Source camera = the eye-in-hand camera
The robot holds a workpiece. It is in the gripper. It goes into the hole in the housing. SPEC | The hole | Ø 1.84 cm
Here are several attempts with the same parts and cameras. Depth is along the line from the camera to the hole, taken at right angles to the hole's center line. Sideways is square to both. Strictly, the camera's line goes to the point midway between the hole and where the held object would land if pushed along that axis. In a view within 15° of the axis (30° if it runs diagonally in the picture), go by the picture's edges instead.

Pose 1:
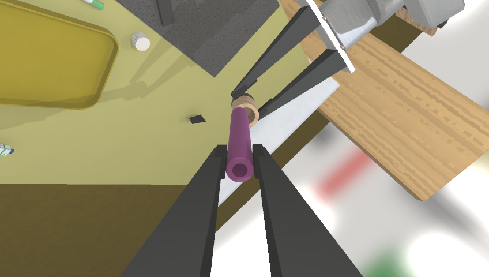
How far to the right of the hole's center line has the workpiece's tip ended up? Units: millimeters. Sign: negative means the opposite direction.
-5.8
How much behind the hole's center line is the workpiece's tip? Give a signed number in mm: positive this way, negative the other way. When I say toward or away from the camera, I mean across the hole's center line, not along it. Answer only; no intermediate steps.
-3.7
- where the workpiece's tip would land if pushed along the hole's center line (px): [239, 113]

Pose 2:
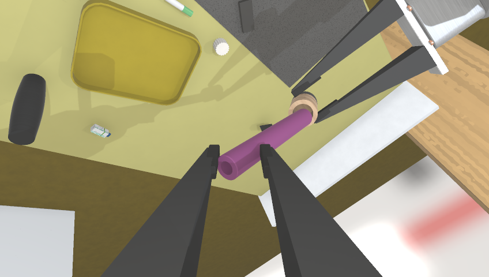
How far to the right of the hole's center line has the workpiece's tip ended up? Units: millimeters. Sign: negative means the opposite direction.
1.1
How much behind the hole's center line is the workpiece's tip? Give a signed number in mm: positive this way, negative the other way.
2.2
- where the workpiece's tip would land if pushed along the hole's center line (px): [303, 116]

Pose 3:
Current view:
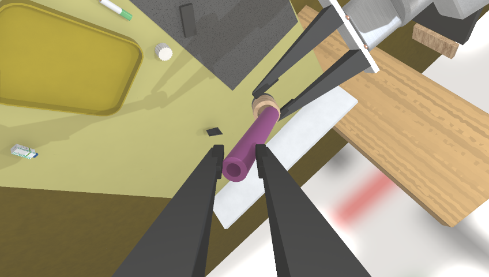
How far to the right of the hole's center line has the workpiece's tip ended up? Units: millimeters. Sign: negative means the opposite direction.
3.0
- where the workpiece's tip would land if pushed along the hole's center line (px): [270, 113]

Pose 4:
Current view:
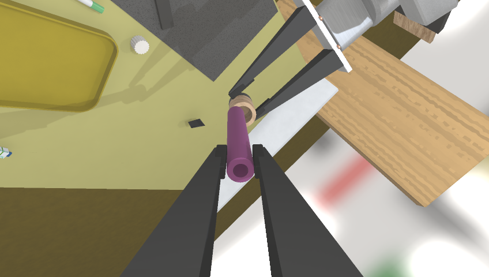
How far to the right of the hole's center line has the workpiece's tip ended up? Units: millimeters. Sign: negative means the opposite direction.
-6.7
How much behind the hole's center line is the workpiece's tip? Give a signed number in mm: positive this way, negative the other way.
-3.7
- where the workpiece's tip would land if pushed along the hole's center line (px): [235, 112]

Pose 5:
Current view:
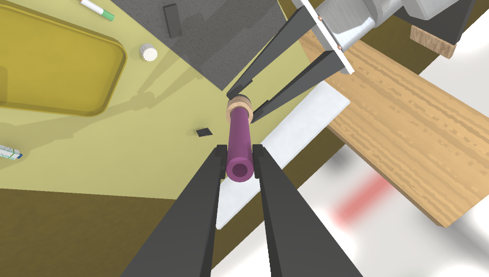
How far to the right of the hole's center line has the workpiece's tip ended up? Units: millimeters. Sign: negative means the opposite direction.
0.0
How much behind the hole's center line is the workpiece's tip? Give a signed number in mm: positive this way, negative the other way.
0.0
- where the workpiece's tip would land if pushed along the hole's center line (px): [239, 115]

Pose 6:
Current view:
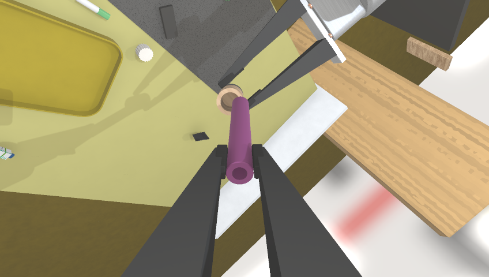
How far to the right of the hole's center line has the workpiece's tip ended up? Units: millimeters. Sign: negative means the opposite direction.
9.6
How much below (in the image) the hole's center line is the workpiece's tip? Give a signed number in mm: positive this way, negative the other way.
2.2
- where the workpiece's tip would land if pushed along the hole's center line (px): [240, 104]

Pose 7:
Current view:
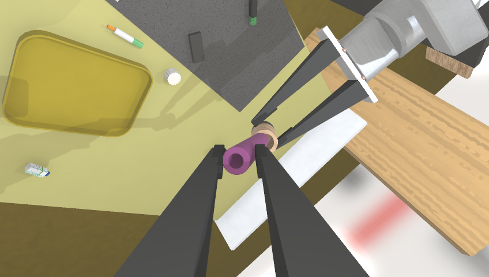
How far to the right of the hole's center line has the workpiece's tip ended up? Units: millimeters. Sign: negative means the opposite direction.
-3.8
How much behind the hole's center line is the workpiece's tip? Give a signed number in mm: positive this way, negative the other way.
-3.1
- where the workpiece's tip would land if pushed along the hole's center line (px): [260, 140]

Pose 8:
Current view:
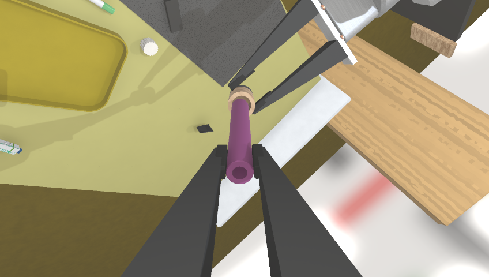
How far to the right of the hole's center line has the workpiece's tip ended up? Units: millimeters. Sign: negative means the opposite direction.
-1.3
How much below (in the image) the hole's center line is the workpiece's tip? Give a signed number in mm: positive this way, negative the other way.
1.2
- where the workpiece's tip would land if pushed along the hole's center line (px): [240, 106]
